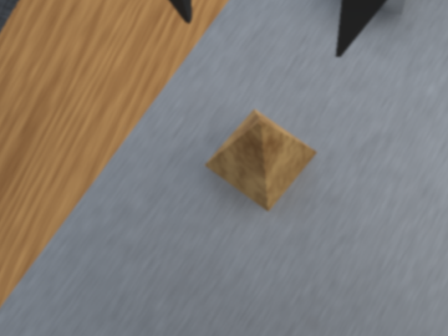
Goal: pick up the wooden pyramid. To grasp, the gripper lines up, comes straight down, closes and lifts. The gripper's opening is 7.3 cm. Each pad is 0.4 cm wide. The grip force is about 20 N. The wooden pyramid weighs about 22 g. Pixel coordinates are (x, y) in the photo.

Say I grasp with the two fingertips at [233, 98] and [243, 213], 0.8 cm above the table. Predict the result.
It slips out of the fingers as they lift.
